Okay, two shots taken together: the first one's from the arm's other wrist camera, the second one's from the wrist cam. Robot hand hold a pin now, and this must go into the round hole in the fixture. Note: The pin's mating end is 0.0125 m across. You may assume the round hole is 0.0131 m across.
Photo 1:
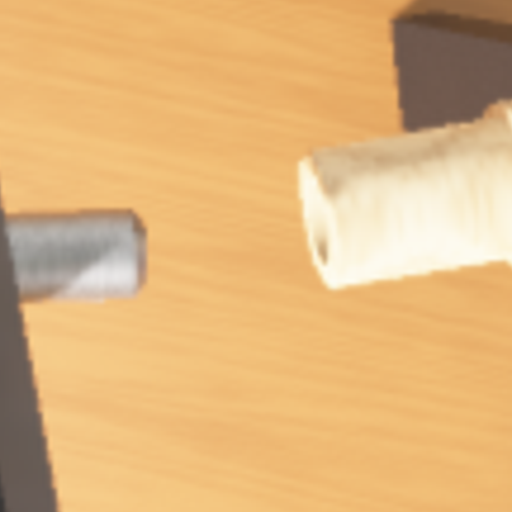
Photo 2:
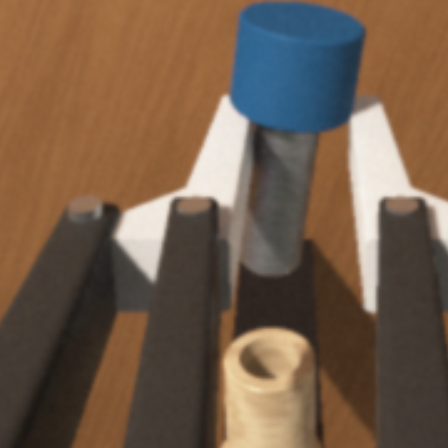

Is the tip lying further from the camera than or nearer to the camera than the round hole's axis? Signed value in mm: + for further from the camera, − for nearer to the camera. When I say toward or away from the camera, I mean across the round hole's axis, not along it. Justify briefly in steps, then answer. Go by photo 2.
Photo 2: tip at (268, 264), round hole at (269, 357)
Photo 1: tip at (144, 252), round hole at (317, 219)
Let g be the gap along the axis, d the offset away from photo 2's camera, and s the offset to the right in photo 2
s ≈ 0.1 mm
In photo 2 it looks 17.1 mm out along the axis: 0.77 g + 0.64 d = 17.1
In photo 1 it looks 23.4 mm out along the axis: 0.98 g + 0.19 d - 0.04 s = 23.4
Solving: g = 24.4 mm, d = -2.6 mm
Final answer: -2.6
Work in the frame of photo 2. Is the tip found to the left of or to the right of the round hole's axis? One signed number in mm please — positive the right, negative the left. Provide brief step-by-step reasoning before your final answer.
Tip at (268, 264), round hole at (269, 357)
Gap along the axis ≈ 24.3 mm
Pushed straight in, it lands at (270, 365)
Its miss has a component of 0.3 px to the right
Scale that way ≈ 4.76 px/mm
Offset = 0.3 / 4.76 = 0.1 mm
Final answer: +0.1
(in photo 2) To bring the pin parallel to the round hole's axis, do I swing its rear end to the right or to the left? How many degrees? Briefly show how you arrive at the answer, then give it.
Tip at (268, 264)
50 mm back along its center line: (301, 29)
If it were straight, that would be at (264, 26)
The difference has a component of 36.8 px to the right
At about 5.45 px/mm, that's 36.8 / 5.45 = 6.8 mm
Its rear end leans asin(6.8 / 50) = 8° that way, so its tip points to the left
Final answer: Left, 8°
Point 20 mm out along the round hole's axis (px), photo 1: (174, 243)
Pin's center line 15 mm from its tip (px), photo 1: (35, 256)
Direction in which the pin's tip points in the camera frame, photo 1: [1.00, -0.04, -0.01]
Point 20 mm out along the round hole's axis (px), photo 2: (268, 275)
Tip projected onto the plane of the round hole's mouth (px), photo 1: (321, 222)
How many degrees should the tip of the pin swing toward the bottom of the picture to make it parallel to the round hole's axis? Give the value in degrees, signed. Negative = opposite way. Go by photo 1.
-7
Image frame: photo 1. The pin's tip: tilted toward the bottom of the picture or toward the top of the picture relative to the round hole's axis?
Down
